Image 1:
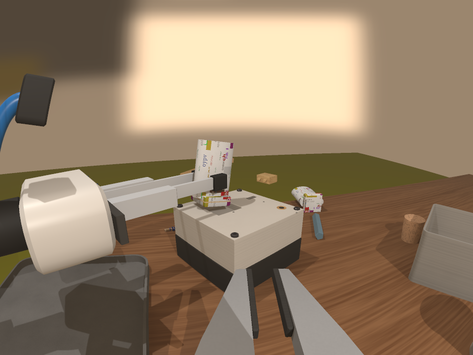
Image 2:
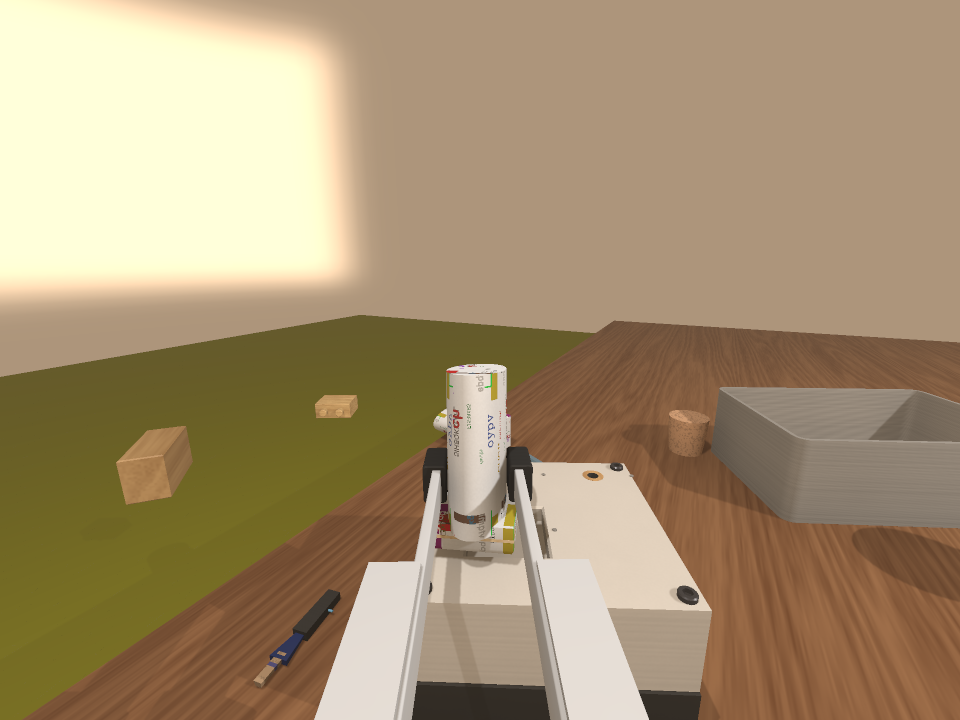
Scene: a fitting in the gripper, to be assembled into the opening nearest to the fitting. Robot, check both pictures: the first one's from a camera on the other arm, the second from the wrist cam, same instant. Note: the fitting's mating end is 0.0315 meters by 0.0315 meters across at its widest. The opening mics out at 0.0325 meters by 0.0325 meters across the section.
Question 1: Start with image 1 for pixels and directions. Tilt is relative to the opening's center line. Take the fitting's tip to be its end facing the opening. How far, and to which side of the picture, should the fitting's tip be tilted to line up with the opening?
7° to the right
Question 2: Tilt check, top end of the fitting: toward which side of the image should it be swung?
Left
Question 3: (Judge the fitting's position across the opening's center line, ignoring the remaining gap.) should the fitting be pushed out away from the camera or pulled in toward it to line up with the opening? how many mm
pulled in toward the camera, 5.9 mm
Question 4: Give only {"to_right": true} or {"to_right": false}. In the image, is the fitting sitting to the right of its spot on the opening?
{"to_right": false}
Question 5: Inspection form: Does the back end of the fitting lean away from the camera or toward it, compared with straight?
The back end leans 6° away from the camera.
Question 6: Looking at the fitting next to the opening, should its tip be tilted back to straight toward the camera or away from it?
Its tip should be tilted back away from the camera.
